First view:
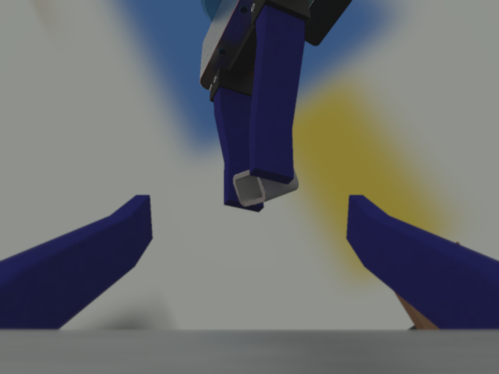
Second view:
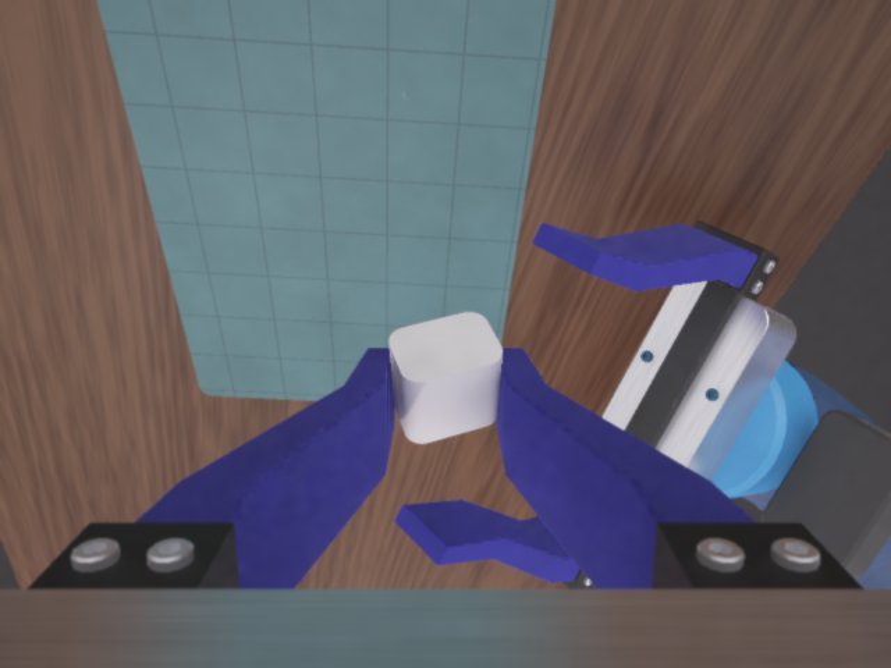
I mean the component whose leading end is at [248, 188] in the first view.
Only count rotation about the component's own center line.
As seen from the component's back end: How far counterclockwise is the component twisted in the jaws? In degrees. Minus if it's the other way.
19
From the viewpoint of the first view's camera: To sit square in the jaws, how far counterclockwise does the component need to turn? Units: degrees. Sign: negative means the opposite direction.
19
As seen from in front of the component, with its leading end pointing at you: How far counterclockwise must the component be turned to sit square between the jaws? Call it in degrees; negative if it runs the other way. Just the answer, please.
19
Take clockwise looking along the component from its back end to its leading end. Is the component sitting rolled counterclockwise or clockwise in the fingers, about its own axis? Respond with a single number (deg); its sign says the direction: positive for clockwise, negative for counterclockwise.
-19
